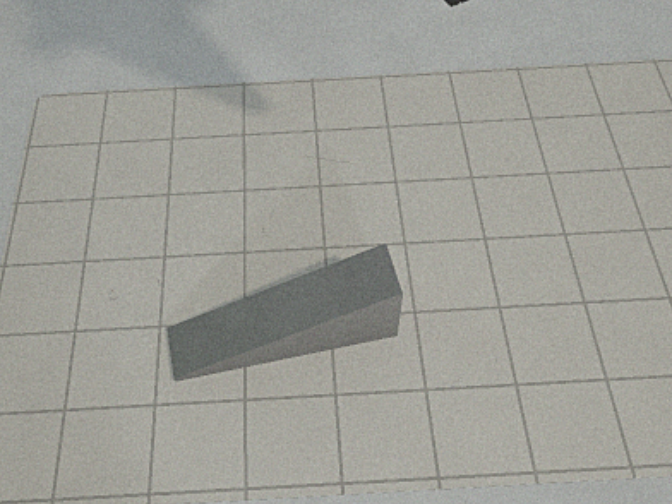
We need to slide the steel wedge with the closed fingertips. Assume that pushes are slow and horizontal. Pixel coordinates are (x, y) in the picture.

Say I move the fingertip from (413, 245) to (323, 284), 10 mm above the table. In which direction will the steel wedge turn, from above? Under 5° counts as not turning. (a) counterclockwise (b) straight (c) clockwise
b
